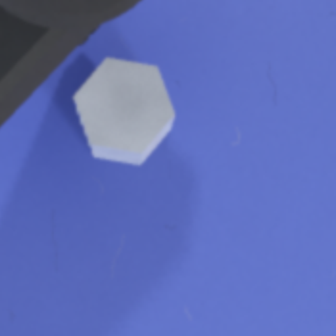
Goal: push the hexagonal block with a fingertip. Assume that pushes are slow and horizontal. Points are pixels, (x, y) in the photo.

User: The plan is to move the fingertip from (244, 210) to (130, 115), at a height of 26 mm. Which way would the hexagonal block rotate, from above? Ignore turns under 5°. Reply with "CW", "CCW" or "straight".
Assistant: straight
